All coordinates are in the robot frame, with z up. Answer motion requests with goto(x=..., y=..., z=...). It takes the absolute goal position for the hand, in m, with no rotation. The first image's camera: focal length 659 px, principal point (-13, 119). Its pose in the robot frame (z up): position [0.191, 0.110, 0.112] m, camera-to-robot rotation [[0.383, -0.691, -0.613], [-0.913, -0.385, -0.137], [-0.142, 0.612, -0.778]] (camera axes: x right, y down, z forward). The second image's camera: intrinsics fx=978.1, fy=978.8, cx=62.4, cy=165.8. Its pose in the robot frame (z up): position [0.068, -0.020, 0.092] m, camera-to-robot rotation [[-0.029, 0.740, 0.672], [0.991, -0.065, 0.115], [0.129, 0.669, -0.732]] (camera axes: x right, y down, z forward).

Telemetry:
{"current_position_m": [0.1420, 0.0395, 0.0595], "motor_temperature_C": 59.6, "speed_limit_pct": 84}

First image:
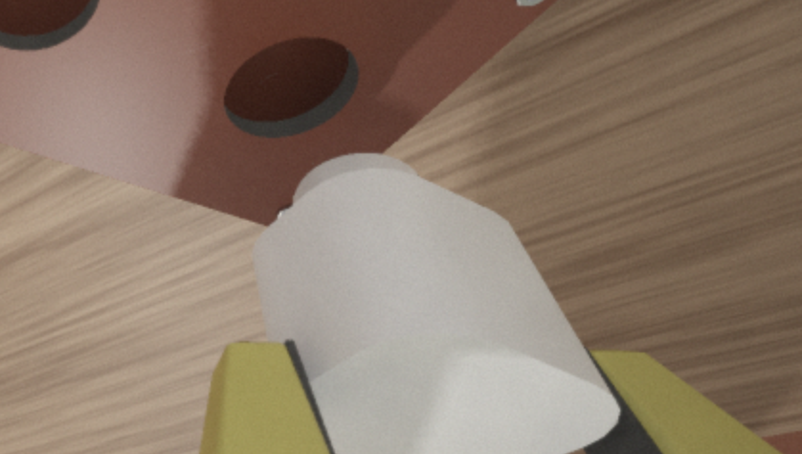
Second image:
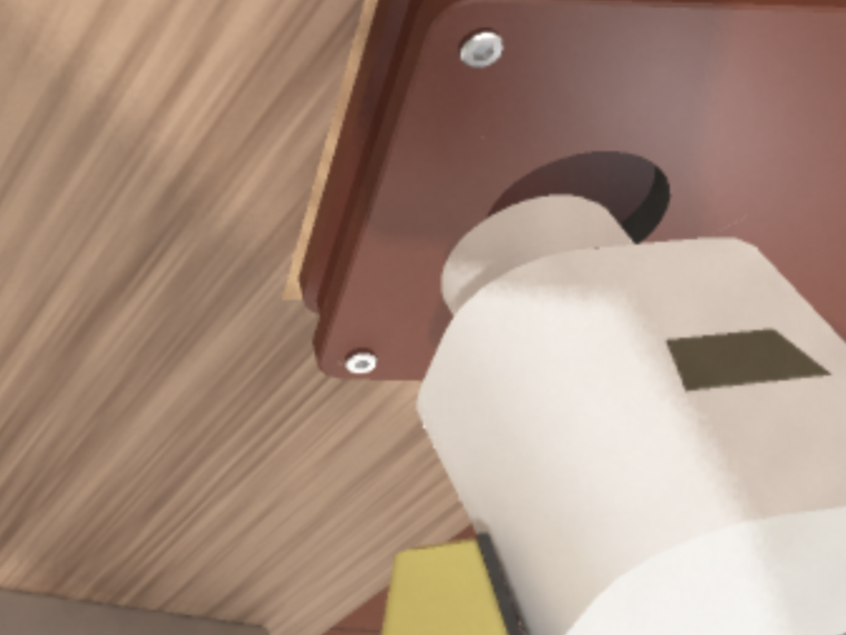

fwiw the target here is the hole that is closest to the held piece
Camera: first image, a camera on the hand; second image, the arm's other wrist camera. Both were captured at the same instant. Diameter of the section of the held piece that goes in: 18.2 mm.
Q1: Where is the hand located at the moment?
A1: [0.1420, 0.0395, 0.0595]

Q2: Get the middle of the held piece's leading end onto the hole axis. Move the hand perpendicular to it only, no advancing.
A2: goto(x=0.1484, y=0.0520, z=0.0613)

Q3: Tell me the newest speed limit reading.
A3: 84%
